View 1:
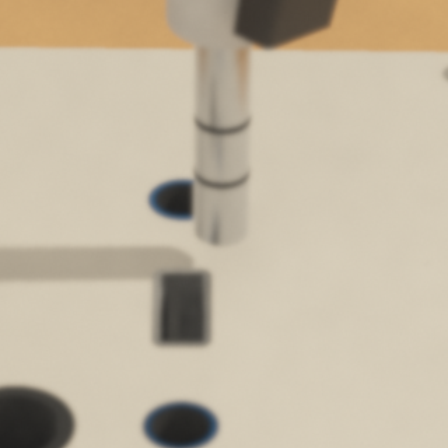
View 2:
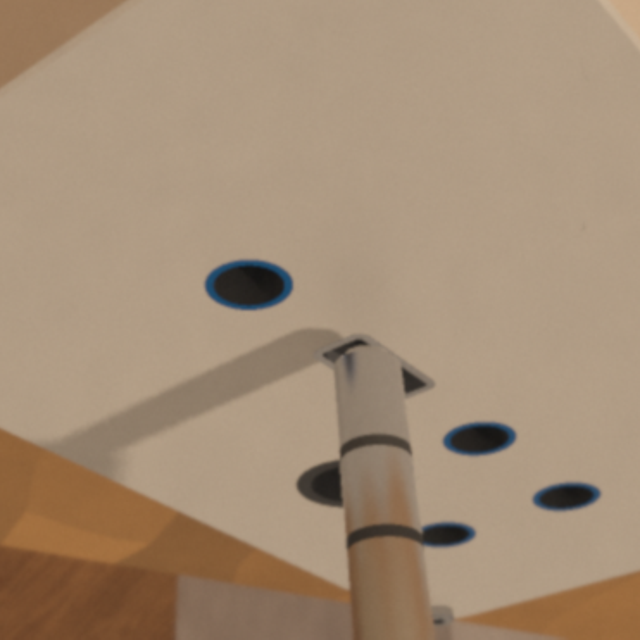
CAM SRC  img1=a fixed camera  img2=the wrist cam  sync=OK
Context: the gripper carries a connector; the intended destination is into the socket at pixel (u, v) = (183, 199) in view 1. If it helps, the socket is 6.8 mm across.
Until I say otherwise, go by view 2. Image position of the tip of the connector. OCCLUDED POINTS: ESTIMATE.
[366, 357]
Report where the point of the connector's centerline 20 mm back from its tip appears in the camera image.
[388, 585]
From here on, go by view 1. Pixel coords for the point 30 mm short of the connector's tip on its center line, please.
[223, 17]
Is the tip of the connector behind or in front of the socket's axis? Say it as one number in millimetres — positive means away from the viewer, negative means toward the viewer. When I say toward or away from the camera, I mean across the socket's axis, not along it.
-12.0
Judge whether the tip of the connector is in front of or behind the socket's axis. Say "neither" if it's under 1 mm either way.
in front
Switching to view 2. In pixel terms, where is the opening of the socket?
[249, 285]
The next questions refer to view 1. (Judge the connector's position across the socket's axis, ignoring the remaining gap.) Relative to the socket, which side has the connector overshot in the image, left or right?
Right
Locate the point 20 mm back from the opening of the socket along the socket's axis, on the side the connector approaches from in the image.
[183, 60]
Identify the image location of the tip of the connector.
[221, 235]
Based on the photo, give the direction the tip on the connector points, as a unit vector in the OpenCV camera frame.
[-0.07, 0.79, 0.60]
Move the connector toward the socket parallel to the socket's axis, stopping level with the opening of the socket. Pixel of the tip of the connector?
[220, 262]
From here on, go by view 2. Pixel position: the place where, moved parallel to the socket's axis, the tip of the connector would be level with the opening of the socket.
[362, 321]
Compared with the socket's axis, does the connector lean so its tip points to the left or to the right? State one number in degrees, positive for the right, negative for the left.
0
